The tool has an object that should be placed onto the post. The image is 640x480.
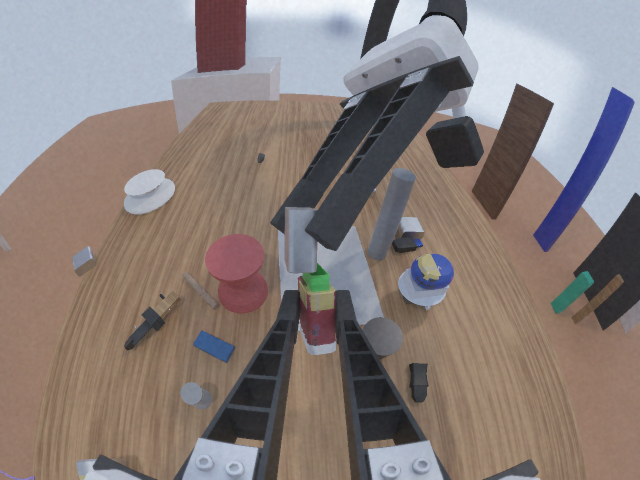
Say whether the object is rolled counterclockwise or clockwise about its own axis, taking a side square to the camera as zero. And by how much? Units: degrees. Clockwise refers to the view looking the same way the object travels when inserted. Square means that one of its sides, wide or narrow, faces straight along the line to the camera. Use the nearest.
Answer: 6° counterclockwise

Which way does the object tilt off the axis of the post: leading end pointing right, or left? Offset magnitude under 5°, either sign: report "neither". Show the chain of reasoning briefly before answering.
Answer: Leading end at (299, 264)
30 mm back along its center line: (300, 208)
If it were straight, that would be at (297, 208)
The difference has a component of 2.8 px right
At about 1.9 px/mm, that's 2.8 / 1.9 = 1.5 mm
Its back end leans asin(1.5 / 30) = 3° that way, so its leading end points left
Answer: neither

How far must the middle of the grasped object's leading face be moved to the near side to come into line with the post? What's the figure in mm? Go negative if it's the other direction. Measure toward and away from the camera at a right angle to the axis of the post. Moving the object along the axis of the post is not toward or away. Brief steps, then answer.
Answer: Leading end at (299, 264), post at (314, 269)
Gap along the axis ≈ 5.1 mm
Pushed straight on, it lands at (299, 273)
Its miss has a component of 3.8 px to the near side
Scale that way ≈ 0.48 px/mm
Offset = 3.8 / 0.48 = 7.9 mm
Answer: -7.9

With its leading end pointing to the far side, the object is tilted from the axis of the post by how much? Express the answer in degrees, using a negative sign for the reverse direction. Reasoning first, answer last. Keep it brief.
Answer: If it were straight, the object would be seen about 76° from end-on
It's seen about 75° from end-on
Its back end leans 76 - 75 = 1° to the near side, so its leading end points to the far side
Answer: +1

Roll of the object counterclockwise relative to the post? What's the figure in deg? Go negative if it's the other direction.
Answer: -3

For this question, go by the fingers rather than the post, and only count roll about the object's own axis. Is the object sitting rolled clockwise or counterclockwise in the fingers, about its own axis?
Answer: clockwise
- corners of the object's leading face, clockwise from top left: (284, 257), (308, 257), (317, 272), (287, 273)
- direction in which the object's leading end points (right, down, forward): [-0.03, 0.99, 0.16]
